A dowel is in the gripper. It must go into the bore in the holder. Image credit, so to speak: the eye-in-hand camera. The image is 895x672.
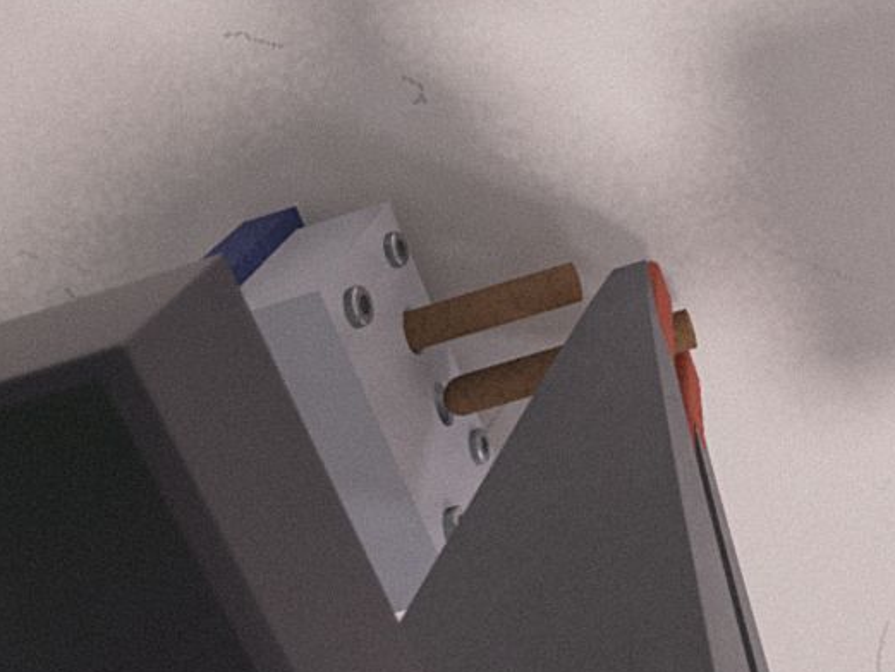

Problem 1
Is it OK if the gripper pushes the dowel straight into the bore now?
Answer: Yes. It's lined up and straight, so slide it straight in.

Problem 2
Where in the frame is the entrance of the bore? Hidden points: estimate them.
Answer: [444, 401]

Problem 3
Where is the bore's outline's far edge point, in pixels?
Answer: [451, 399]

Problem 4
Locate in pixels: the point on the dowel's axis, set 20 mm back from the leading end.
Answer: [578, 361]

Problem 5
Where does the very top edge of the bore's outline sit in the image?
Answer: [440, 380]

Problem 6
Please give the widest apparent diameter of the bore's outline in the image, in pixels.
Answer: 43 px

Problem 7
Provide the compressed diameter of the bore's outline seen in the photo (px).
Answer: 16 px

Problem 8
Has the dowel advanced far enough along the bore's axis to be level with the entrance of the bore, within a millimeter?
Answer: Yes

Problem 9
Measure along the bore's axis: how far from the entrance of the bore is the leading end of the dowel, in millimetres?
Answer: 0 mm

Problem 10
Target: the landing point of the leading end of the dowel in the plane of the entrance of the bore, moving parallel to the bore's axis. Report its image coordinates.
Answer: [444, 400]

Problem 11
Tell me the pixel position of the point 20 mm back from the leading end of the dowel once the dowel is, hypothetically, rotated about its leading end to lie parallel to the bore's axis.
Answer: [578, 361]

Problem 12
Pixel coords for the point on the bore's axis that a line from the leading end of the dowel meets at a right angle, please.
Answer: [445, 400]
